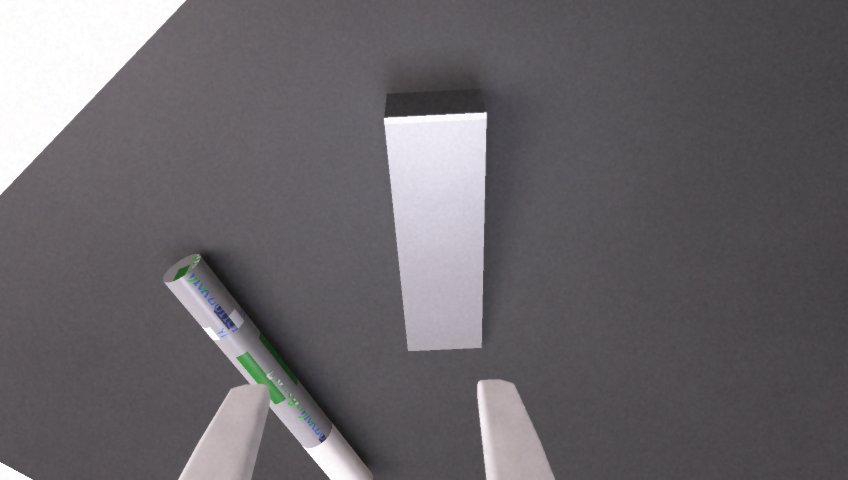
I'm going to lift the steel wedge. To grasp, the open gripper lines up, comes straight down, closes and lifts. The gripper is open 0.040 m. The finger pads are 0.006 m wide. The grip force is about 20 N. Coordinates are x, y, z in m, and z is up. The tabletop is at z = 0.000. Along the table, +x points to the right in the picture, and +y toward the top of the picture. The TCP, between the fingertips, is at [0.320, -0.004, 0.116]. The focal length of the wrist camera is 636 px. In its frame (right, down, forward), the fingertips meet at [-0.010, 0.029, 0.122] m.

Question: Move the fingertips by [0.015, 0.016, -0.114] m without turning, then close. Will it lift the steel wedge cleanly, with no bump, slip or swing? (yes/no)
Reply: yes
